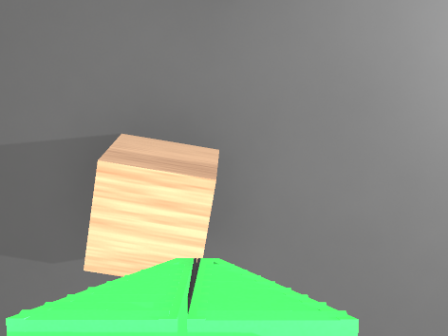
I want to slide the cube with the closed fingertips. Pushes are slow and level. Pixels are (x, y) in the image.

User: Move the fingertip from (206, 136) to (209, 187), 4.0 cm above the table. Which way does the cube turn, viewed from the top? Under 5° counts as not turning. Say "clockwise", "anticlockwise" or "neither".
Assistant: clockwise
